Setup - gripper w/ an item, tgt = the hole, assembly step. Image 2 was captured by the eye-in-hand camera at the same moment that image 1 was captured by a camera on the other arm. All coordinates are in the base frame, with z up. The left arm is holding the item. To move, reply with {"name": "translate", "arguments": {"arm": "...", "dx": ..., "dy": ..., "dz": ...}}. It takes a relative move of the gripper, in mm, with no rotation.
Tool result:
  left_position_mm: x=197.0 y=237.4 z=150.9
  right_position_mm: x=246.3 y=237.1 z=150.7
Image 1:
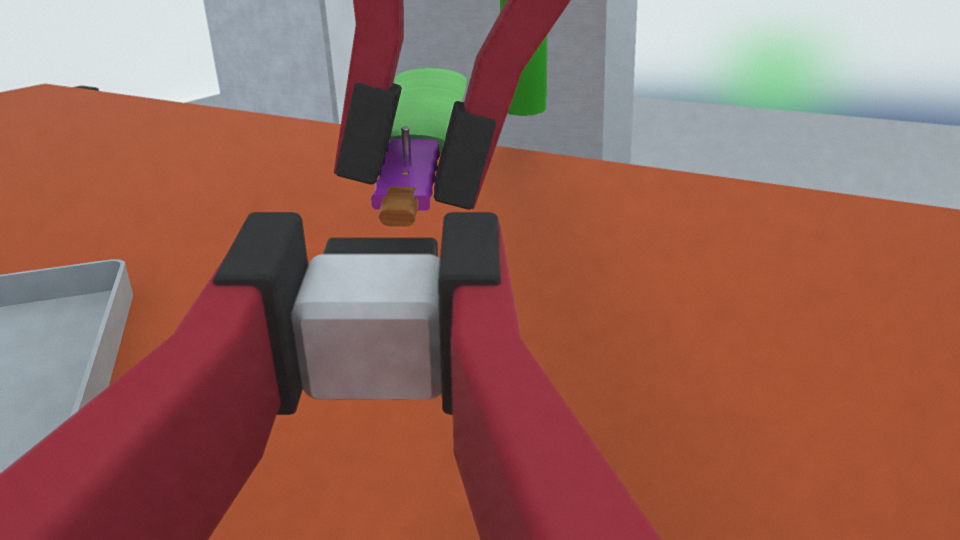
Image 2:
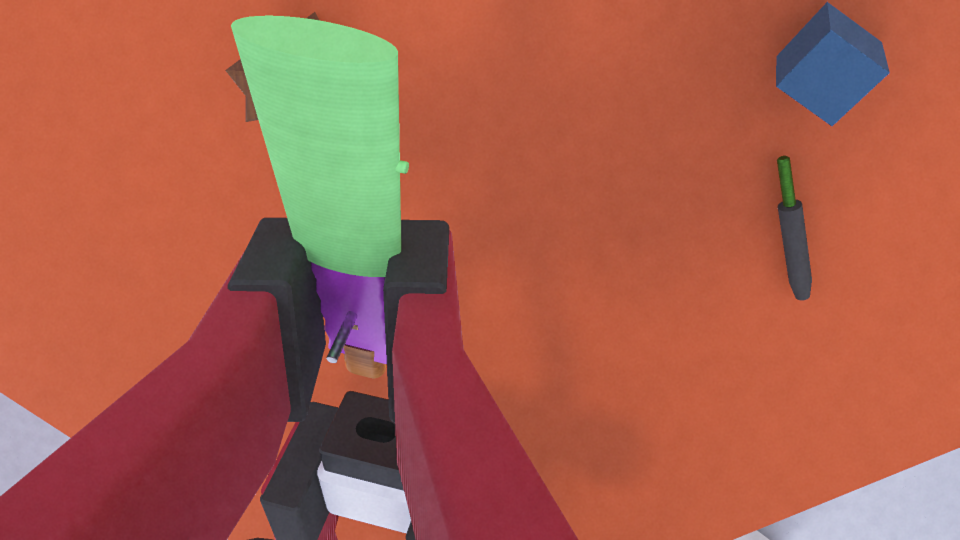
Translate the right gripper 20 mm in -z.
{"name": "translate", "arguments": {"arm": "right", "dx": 0.0, "dy": 0.0, "dz": -20.0}}
